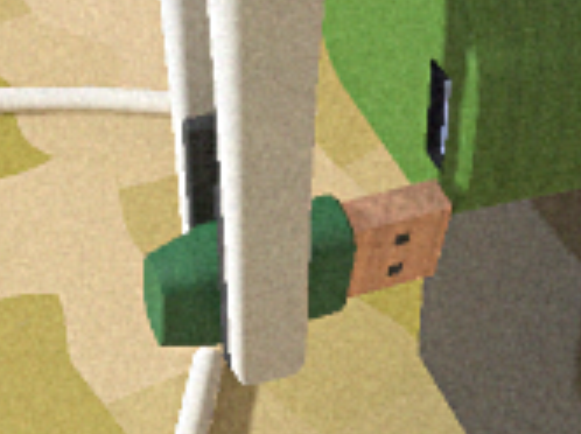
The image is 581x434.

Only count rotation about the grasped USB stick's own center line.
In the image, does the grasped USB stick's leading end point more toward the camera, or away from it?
away
